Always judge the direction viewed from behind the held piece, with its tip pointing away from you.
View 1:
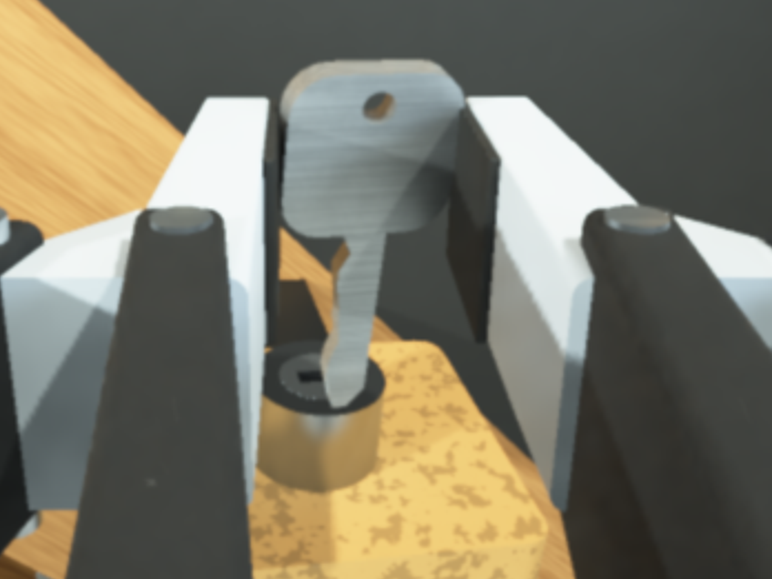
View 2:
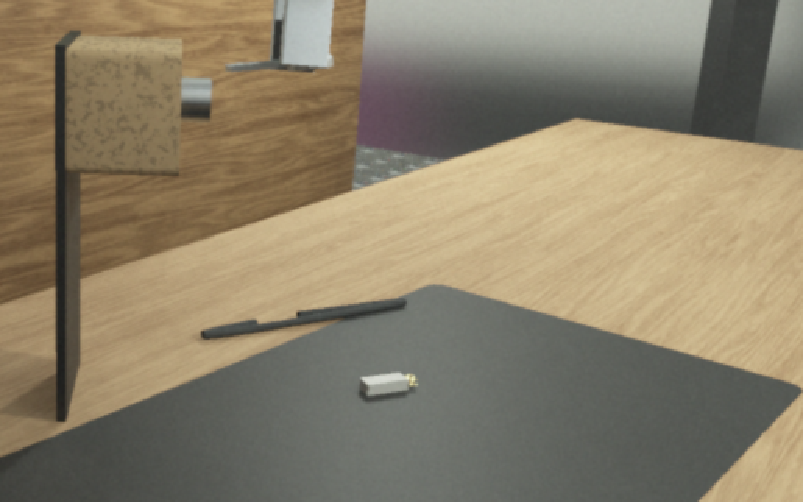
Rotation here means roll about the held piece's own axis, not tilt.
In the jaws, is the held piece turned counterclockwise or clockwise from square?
Counterclockwise
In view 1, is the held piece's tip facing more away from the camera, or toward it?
Away
